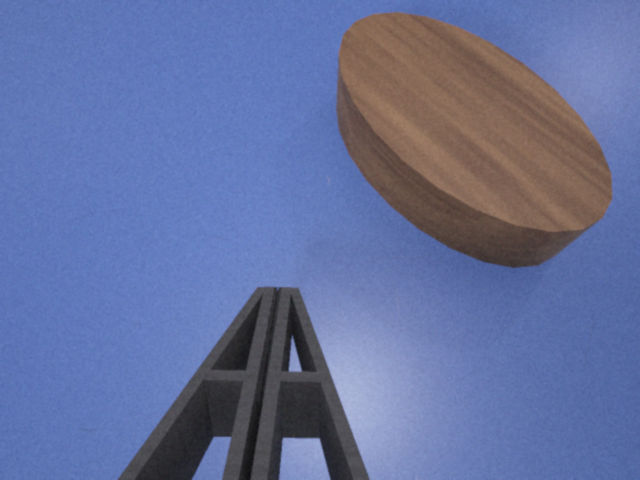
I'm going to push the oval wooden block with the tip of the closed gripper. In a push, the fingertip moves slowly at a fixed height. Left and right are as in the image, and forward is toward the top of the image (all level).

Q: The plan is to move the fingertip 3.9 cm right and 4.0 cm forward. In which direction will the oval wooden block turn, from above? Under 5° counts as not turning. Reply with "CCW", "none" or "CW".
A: none

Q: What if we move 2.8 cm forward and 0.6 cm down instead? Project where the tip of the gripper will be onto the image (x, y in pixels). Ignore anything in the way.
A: (284, 207)
